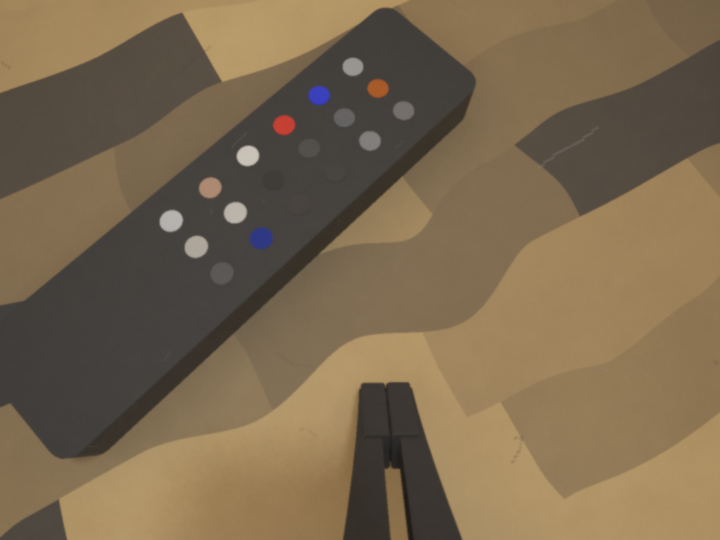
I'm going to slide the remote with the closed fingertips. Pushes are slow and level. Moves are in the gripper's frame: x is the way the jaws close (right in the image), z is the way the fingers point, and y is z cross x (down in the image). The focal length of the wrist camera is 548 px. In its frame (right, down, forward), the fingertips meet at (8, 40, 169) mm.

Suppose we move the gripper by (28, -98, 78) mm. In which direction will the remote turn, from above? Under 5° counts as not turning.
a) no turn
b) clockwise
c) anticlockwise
c
